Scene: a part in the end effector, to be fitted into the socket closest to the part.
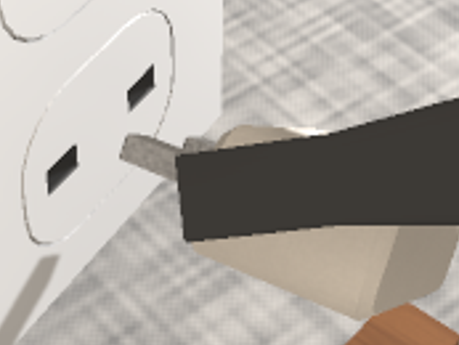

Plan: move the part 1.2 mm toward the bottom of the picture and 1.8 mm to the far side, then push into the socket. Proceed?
No. Swing the part's back end 3° toward the bottom of the picture, pivoting on its tip. Roll it 42° counterclockwise, as seen from its back end. Then make that move, and guide it straight in.
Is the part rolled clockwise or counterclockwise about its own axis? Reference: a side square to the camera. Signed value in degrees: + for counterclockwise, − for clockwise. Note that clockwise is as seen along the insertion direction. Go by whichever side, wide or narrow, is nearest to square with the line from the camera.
+8
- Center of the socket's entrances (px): (103, 127)
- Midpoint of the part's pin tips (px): (161, 146)
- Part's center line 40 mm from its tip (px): (392, 237)
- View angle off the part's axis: 67°
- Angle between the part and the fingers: 27°
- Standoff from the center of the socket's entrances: 11.5 mm
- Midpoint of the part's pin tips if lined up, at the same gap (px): (161, 155)
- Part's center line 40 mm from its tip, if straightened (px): (386, 251)
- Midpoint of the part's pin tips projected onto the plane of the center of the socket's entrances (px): (101, 118)
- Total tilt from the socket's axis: 3°
